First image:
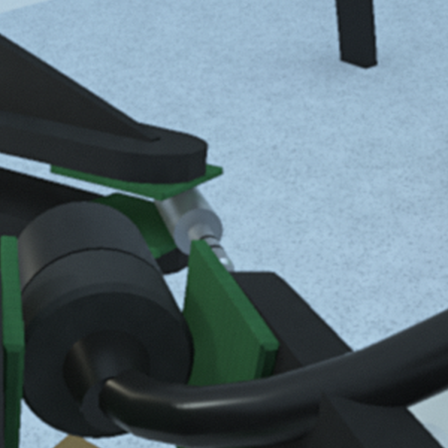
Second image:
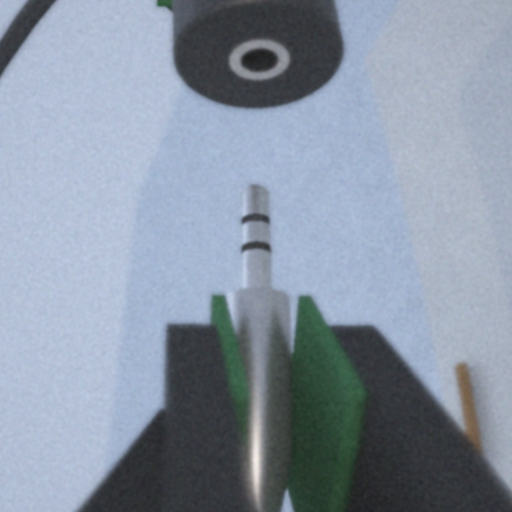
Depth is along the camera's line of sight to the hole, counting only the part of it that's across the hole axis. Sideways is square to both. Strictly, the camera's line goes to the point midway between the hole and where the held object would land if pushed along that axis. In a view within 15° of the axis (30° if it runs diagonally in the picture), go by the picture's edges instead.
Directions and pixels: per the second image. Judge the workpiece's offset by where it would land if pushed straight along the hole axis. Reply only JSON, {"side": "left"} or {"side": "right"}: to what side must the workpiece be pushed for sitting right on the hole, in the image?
{"side": "right"}
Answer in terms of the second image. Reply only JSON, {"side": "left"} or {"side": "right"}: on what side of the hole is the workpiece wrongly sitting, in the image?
{"side": "left"}
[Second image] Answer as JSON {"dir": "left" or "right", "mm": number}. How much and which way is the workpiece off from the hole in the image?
{"dir": "left", "mm": 1.6}
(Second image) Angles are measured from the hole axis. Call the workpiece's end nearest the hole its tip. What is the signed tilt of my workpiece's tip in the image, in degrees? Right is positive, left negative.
2°
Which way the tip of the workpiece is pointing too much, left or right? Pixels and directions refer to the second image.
It points too much to the right.
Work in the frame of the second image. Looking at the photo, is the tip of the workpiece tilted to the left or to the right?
To the right.
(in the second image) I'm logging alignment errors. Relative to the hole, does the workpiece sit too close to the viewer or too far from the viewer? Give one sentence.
It sits too far from the viewer.
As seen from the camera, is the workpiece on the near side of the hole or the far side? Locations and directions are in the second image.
far
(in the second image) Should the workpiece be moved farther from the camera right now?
No
